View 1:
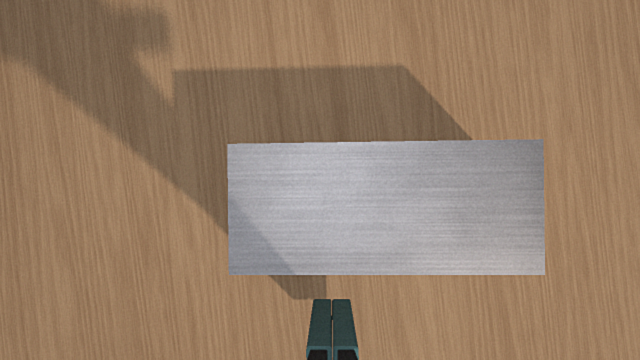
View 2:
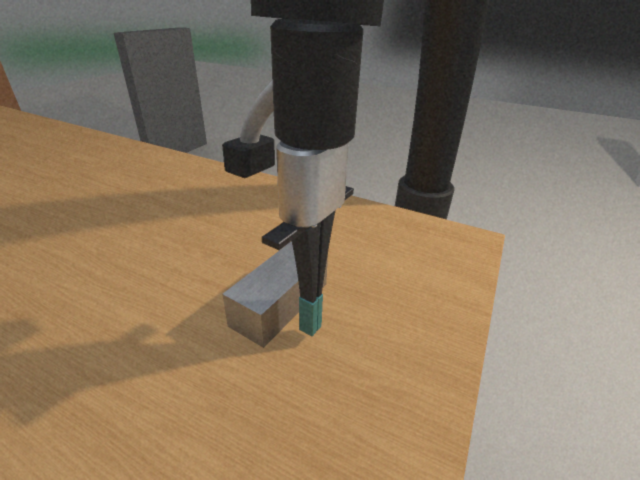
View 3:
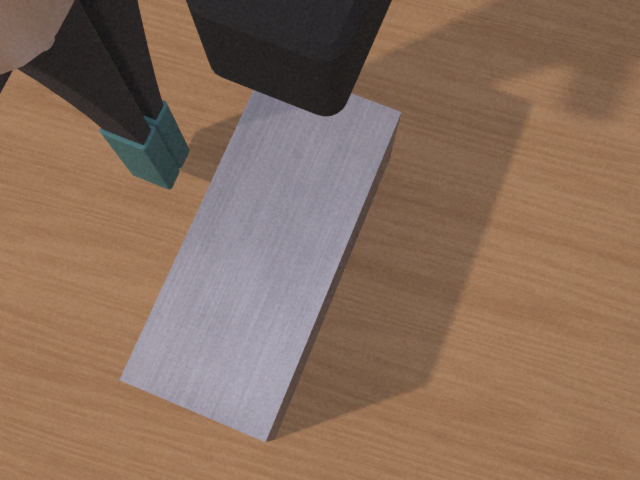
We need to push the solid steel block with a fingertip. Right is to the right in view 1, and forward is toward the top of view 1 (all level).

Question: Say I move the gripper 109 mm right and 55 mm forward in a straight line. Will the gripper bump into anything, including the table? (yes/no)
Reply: yes
